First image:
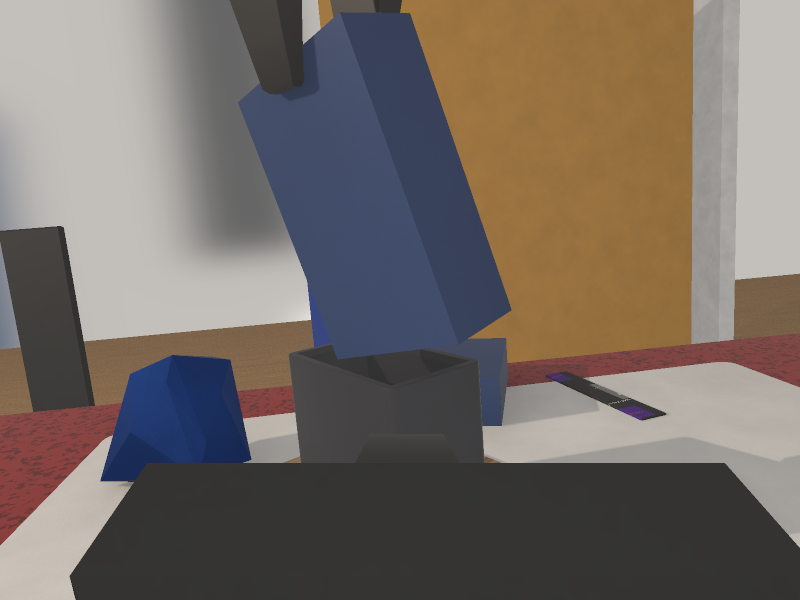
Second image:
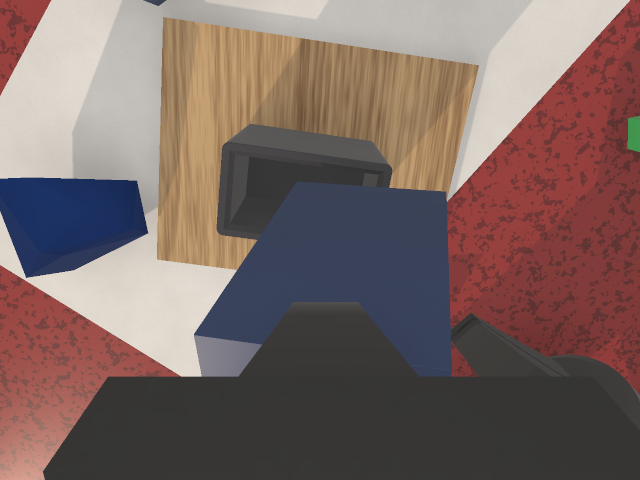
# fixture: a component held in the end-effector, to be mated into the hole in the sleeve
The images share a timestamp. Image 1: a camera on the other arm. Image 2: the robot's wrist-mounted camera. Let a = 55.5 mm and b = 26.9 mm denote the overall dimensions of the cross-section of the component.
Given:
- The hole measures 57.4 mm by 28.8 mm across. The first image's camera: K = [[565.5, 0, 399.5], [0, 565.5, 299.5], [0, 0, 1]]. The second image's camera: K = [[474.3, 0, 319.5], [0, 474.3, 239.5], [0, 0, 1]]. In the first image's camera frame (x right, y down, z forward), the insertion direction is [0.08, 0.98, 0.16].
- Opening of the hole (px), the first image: (376,356)
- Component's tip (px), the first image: (419,336)
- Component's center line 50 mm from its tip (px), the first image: (364,187)
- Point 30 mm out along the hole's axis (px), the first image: (369,274)
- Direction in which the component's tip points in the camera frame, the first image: [0.34, 0.93, 0.12]
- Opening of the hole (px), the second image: (302,200)
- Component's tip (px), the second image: (368,218)
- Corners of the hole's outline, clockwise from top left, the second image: (234,155), (379,175), (366,243), (228,225)
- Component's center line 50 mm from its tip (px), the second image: (346,294)
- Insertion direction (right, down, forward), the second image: [0.00, -0.34, 0.94]
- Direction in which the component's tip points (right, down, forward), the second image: [0.21, -0.48, 0.85]
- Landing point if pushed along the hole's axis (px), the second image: (365,210)
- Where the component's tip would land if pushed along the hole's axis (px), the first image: (421,370)
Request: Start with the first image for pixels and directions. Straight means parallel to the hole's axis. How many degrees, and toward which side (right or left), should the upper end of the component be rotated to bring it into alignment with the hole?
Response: 15° to the right
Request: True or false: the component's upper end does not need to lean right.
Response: false
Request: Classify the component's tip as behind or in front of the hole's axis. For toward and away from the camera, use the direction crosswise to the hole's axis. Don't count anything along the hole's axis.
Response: In front
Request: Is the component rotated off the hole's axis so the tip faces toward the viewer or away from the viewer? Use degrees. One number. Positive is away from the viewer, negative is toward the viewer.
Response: -2
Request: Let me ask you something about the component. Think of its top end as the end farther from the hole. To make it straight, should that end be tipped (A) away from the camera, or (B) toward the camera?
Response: B
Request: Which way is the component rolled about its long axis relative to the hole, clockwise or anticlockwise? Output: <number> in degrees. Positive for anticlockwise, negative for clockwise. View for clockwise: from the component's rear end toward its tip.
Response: 8
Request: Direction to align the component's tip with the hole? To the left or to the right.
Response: Left
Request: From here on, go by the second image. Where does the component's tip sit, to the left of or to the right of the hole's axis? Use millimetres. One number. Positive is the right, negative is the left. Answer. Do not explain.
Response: 25.0
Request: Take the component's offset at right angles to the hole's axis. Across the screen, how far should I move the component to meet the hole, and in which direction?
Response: 25.0 mm to the left
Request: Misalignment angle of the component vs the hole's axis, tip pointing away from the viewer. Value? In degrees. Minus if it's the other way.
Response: -8
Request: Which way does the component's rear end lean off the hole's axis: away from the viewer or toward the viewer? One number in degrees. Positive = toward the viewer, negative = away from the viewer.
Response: -8
